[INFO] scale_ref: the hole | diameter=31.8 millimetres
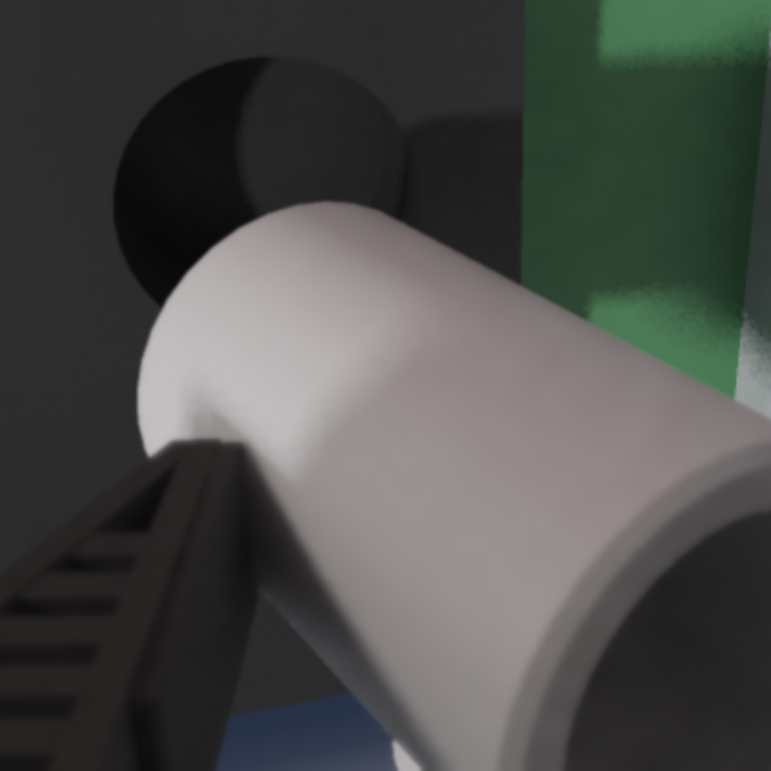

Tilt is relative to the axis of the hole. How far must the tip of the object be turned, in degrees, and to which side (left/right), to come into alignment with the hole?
19 degrees, right
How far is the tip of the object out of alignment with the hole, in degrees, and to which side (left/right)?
19 degrees, left
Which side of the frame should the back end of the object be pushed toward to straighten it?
Left
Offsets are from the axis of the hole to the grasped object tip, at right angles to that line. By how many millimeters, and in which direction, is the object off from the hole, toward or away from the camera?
6.8 mm away from the camera
